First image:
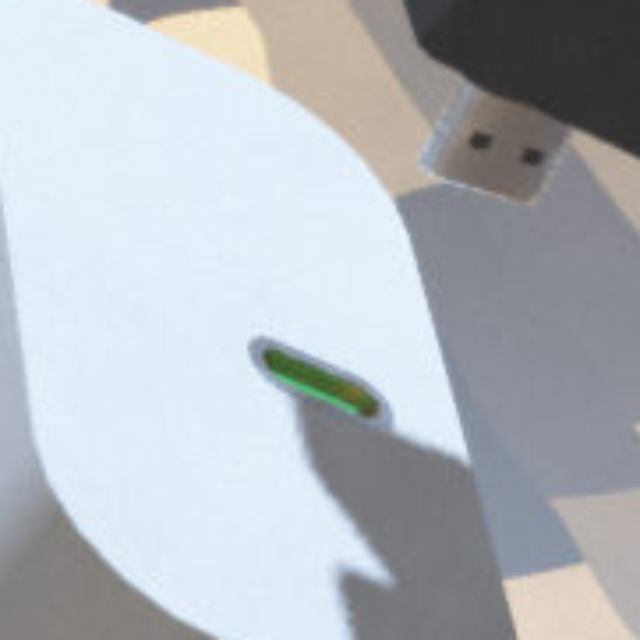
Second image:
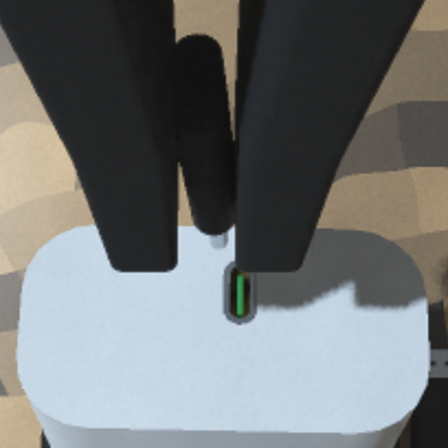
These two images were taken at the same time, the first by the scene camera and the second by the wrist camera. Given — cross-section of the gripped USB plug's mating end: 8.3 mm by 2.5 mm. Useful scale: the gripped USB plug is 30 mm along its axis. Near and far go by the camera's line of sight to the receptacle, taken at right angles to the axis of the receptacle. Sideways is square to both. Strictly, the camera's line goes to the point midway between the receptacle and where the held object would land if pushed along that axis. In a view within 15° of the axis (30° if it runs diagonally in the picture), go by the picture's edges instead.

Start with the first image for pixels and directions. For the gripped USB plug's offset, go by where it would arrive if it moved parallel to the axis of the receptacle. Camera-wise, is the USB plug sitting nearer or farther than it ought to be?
farther

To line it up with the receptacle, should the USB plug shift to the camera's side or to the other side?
the camera's side

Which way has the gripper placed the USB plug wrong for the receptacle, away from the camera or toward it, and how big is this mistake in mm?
Away from the camera, 3.8 mm.

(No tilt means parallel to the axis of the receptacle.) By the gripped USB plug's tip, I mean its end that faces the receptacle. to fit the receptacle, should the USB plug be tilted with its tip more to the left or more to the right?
left

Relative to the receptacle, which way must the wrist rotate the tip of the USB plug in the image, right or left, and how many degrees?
Left, 10 degrees
